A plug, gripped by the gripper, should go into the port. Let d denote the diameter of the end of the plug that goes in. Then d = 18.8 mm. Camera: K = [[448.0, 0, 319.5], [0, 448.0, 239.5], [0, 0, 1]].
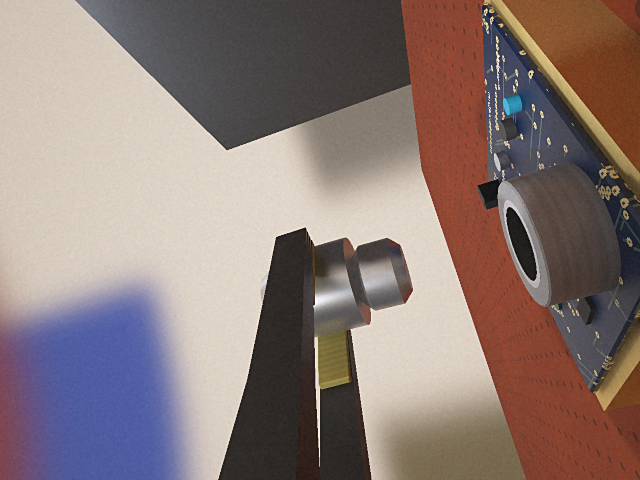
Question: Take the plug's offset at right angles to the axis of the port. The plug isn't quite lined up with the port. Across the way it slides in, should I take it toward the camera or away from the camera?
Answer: toward
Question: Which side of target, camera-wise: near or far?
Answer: Far.
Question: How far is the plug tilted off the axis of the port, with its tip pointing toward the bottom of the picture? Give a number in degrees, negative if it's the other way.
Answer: 1
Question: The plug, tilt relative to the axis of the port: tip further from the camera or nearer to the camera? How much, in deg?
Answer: 2 deg nearer
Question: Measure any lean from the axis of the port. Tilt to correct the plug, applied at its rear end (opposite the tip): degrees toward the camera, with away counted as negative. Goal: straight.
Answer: 2°
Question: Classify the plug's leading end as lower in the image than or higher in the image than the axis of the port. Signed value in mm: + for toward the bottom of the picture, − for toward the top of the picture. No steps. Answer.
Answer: -2.1
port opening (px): (520, 243)
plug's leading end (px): (406, 267)
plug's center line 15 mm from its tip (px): (354, 281)
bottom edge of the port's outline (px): (533, 280)
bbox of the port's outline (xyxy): [506, 206, 537, 280]
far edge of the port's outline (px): (512, 245)
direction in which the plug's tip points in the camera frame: [0.94, -0.27, -0.22]
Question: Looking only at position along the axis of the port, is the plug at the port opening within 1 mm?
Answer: no
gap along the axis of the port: 29.1 mm
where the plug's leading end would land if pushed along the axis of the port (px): (514, 236)
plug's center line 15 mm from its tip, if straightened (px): (354, 282)
